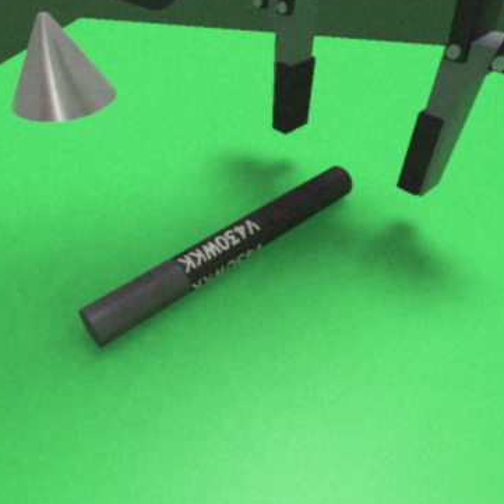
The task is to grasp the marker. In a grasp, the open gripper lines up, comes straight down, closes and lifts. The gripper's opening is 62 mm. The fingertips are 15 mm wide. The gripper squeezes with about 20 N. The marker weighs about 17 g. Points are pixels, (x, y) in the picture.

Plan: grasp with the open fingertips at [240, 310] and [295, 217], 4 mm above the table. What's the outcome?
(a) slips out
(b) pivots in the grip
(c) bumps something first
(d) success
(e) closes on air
c
